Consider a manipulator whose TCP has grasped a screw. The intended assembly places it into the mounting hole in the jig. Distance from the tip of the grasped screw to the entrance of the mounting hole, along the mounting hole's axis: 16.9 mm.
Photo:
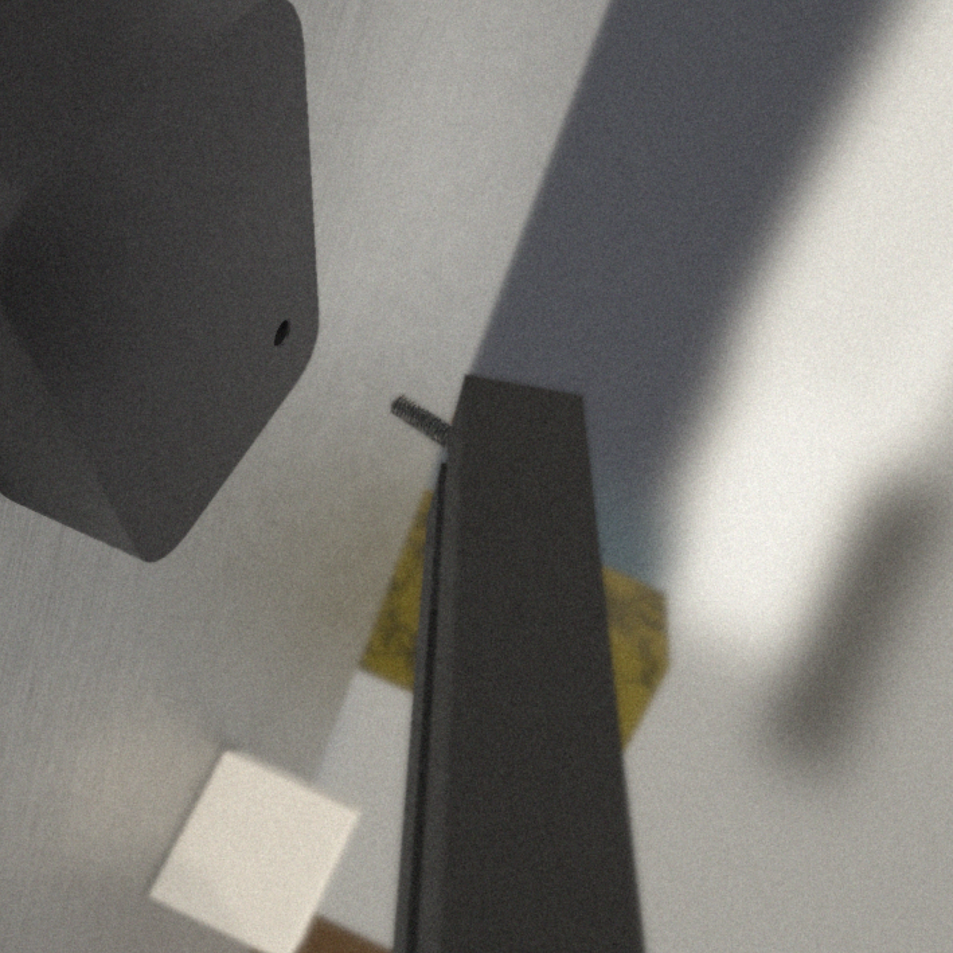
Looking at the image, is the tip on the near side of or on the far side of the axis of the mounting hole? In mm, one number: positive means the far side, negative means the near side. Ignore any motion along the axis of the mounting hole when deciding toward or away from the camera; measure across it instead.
-2.9

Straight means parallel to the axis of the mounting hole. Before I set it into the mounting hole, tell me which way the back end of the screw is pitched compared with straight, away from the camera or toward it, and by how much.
Toward the camera by 9°

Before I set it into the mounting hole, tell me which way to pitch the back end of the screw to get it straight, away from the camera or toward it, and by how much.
Away from the camera by 9°

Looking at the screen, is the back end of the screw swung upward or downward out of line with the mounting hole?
downward

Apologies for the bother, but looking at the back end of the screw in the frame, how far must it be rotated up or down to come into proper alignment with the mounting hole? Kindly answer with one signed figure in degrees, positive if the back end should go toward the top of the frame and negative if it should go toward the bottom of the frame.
+9°

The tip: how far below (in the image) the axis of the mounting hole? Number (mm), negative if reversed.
2.2

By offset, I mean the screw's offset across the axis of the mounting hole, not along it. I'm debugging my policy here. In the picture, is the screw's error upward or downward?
Downward

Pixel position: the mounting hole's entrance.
(282, 334)

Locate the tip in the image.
(396, 402)

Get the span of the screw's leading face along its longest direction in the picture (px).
25 px

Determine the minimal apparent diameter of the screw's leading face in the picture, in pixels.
9 px

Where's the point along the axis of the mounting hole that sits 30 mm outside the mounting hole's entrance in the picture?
(508, 431)

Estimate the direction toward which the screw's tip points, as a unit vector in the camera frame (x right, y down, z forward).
[-0.82, -0.53, 0.21]

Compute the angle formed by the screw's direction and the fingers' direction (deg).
57°

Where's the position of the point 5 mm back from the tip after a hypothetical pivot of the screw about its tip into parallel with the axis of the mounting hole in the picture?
(435, 419)

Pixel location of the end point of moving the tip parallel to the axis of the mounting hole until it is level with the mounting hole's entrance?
(266, 346)
